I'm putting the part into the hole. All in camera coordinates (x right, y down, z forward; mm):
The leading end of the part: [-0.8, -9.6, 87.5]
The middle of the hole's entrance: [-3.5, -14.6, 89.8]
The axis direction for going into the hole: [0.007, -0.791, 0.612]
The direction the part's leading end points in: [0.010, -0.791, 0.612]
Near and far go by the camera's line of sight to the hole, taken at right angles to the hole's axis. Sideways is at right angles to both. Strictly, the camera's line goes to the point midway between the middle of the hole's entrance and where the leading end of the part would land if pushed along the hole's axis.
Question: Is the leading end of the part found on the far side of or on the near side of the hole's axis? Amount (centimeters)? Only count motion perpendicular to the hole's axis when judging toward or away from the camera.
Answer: far side, 0.1 cm
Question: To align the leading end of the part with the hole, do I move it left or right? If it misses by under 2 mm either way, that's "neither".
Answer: left
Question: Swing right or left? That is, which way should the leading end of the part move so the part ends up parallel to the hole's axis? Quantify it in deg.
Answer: 0 degrees
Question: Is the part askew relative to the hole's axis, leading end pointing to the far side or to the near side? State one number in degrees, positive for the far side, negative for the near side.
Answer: 0
